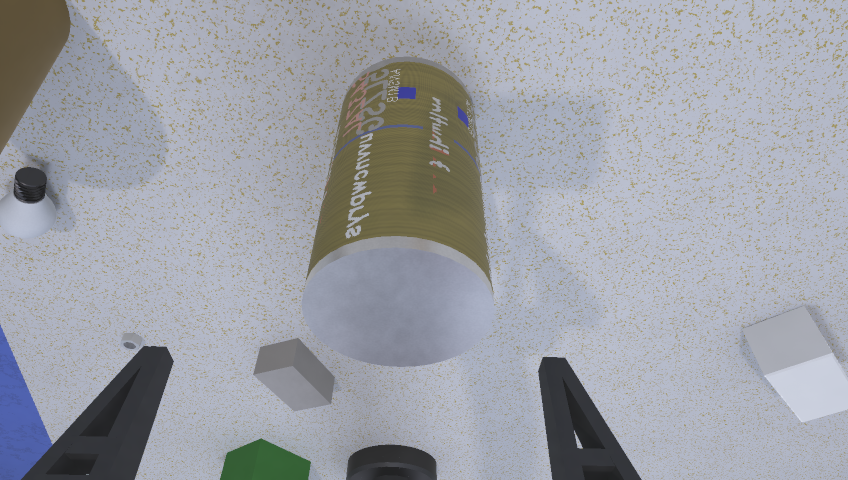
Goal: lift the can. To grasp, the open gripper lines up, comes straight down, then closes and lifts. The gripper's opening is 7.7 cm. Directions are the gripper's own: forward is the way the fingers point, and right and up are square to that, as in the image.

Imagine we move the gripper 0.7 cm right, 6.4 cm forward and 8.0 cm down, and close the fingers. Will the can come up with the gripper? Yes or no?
No

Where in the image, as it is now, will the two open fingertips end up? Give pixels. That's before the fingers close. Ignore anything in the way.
(300, 330) and (498, 336)

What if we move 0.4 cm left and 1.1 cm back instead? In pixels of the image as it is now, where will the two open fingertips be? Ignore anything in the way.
(128, 402) and (525, 412)

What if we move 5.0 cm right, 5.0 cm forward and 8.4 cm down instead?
(410, 371) and (612, 376)

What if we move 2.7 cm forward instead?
(206, 260) and (525, 269)
